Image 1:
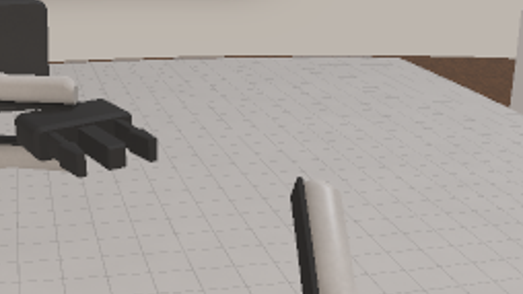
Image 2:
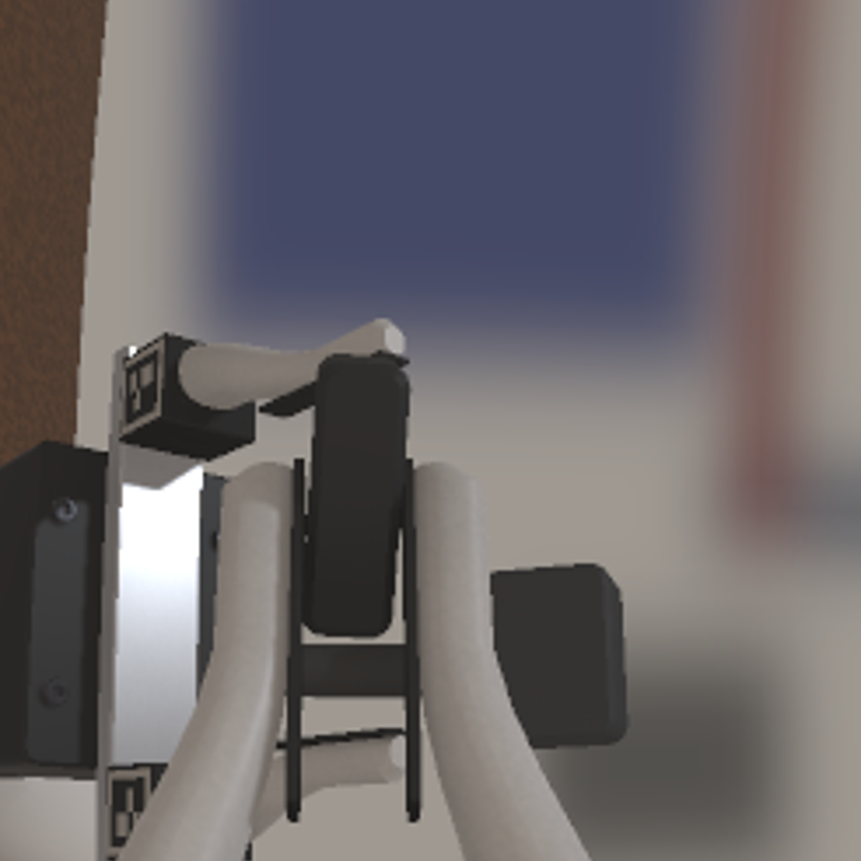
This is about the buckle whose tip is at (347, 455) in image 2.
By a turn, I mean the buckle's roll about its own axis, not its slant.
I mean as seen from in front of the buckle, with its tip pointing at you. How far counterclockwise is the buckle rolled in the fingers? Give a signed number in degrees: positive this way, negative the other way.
4
